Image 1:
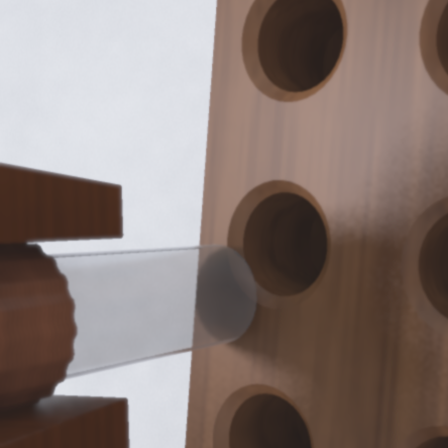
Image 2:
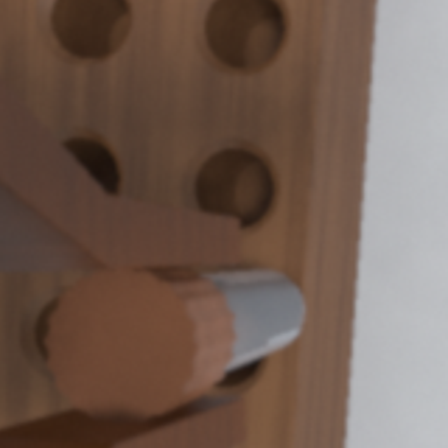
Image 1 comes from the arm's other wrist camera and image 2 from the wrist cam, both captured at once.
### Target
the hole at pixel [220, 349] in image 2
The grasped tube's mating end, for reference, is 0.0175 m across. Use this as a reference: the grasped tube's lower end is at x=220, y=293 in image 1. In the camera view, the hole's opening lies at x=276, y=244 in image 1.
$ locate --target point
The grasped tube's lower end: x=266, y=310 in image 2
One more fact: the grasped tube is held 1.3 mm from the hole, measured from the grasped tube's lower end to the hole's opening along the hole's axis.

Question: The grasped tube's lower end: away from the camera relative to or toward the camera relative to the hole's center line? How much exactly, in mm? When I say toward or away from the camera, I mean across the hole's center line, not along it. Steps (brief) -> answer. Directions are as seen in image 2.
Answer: Image 2: leading end at x=266, y=310, hole at x=220, y=349
Image 1: leading end at x=220, y=293, hole at x=276, y=244
Let g be the gap along the axis, d the offset away from image 2's camera, and s the offset downward in image 2
s ≈ -4.6 mm
In image 2 it looks -11.6 mm out along the axis: 0.45 g + 0.89 d + 0.03 s = -11.6
In image 1 it looks 9.9 mm out along the axis: 0.61 g - 0.76 d + 0.24 s = 9.9
Solving: g = 1.2 mm, d = -13.5 mm
Answer: Toward, 13.5 mm
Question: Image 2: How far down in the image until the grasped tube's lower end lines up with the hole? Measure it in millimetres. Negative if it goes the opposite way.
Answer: 4.6
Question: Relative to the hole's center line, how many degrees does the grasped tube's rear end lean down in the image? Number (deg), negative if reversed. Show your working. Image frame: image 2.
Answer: Leading end at x=266, y=310
50 mm back along its center line: x=127, y=343
If it were straight, that would be at x=128, y=353
The difference has a component of 9.2 px up in the image
At about 7.14 px/mm, that's 9.2 / 7.14 = 1.3 mm
Its rear end leans asin(1.3 / 50) = 1° that way, so its leading end points down in the image
Answer: -1
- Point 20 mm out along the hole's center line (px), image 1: x=194, y=246
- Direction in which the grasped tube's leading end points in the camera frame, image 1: [0.47, -0.02, 0.88]
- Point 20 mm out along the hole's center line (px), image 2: x=171, y=368
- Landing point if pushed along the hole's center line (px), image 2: x=269, y=309
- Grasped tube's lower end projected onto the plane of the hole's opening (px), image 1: x=226, y=293
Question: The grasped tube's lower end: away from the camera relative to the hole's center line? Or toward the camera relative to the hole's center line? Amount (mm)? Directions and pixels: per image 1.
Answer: Away, 11.9 mm
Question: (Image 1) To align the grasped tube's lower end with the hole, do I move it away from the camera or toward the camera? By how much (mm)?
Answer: Toward, 11.9 mm
